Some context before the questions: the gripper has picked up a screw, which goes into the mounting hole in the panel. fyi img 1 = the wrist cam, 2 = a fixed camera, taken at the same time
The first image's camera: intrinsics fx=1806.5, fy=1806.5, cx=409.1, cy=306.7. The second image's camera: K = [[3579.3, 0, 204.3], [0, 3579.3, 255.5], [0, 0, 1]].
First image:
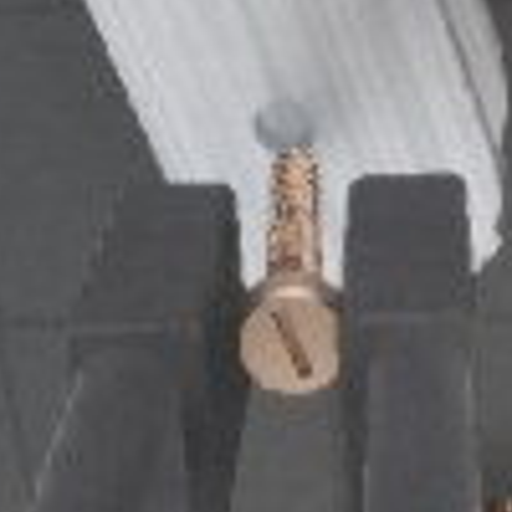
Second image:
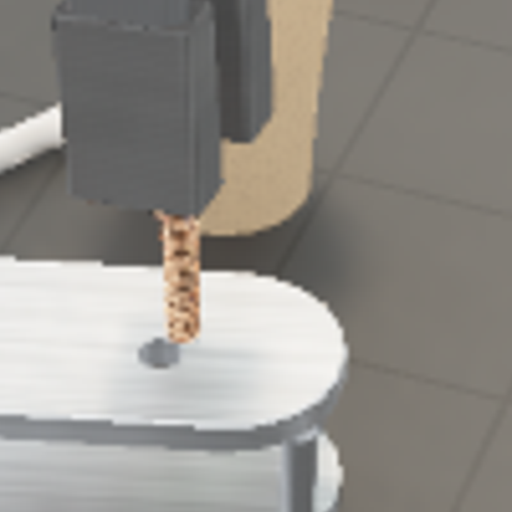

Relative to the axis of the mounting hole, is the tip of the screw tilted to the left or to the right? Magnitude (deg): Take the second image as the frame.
1° right
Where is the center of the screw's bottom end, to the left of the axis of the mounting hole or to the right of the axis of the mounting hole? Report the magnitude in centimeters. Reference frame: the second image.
0.32 cm right
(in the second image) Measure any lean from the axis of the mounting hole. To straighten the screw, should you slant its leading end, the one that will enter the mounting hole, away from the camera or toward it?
away
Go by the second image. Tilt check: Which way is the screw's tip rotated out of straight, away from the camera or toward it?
The tip is rotated 9° toward the camera.
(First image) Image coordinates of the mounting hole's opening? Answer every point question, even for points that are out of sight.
(285, 128)
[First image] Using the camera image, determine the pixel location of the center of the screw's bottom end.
(294, 171)
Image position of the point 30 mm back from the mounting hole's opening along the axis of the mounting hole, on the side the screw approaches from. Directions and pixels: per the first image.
(238, 279)
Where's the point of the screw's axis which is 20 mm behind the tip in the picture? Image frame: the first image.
(294, 254)
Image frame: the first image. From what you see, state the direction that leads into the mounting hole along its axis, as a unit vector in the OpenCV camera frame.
[0.07, -0.51, 0.86]
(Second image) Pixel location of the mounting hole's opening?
(160, 353)
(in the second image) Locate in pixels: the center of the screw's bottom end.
(183, 334)
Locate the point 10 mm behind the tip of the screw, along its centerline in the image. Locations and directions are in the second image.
(181, 271)
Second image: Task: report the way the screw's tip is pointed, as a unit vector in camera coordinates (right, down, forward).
[0.02, 0.86, 0.52]
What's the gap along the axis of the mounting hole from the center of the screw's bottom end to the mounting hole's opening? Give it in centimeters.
0.35 cm
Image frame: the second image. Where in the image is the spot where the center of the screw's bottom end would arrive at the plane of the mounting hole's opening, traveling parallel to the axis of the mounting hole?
(183, 353)
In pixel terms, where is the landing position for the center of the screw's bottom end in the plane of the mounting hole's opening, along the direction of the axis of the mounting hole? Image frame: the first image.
(299, 155)
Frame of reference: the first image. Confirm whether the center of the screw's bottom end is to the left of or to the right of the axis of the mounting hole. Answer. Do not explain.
Right
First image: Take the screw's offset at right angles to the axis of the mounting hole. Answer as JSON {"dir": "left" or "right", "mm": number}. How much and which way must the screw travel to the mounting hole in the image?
{"dir": "left", "mm": 2.1}
